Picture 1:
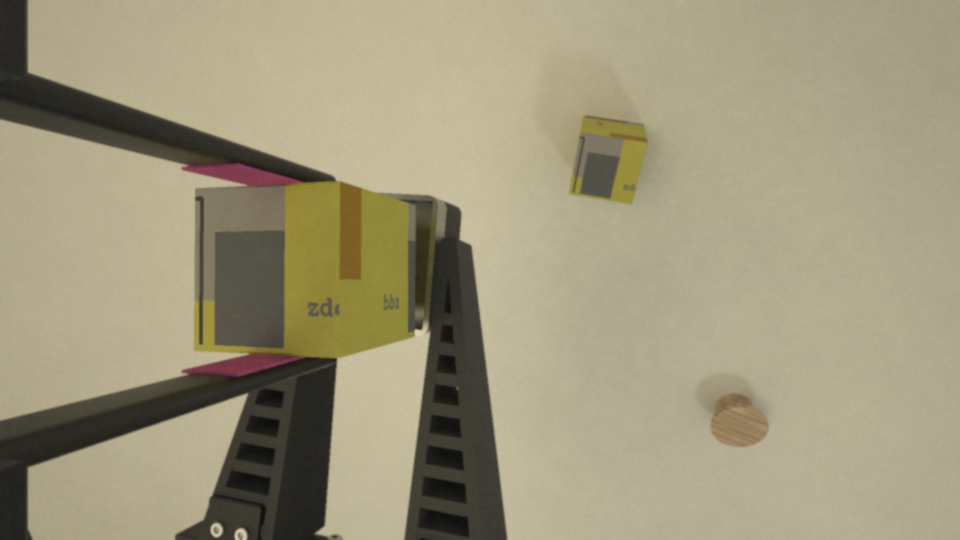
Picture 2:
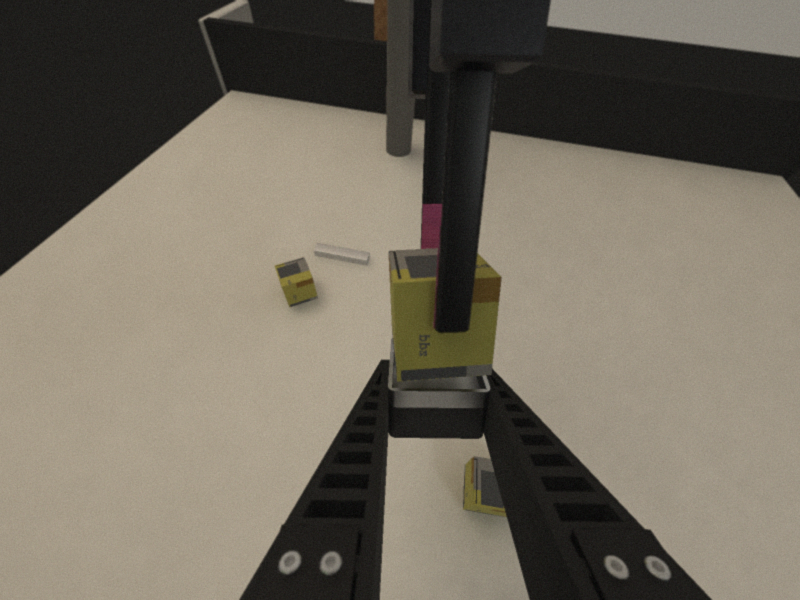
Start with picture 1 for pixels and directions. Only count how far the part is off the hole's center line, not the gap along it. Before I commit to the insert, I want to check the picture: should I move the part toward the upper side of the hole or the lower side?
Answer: Move it toward the upper side in the picture.

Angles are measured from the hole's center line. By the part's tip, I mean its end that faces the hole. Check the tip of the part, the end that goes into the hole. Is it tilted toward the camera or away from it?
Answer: Toward the camera

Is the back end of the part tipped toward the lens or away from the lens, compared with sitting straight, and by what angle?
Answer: Away from the lens, 2°

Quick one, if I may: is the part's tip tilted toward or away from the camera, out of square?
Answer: Toward

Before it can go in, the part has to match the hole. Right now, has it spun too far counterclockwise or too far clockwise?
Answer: counterclockwise

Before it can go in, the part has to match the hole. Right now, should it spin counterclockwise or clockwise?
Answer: clockwise

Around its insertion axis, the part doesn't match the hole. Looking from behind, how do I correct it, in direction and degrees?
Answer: Clockwise by 5°
